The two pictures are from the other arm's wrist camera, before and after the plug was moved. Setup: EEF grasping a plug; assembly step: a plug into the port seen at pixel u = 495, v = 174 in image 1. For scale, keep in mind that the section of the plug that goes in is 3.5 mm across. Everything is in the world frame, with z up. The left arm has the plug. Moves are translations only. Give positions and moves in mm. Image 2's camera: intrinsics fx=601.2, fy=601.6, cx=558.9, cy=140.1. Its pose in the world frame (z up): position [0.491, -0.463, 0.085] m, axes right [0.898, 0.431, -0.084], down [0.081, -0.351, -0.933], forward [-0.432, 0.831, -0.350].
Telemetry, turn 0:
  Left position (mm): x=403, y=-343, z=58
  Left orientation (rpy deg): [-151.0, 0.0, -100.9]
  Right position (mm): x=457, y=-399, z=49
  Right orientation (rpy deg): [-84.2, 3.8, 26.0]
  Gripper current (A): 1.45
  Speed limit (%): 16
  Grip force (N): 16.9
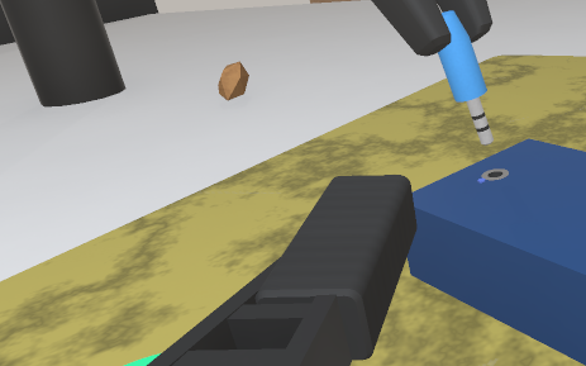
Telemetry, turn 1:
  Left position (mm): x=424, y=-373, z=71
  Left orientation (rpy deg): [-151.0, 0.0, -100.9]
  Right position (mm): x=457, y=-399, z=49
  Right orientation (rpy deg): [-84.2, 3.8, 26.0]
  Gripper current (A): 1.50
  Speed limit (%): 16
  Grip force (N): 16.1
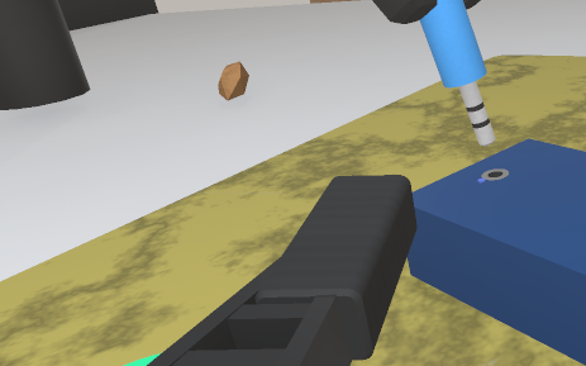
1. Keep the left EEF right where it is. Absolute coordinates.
x=424, y=-373, z=71
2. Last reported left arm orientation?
[-151.0, 0.0, -100.9]
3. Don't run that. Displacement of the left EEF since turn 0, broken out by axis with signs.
x=21, y=-30, z=13
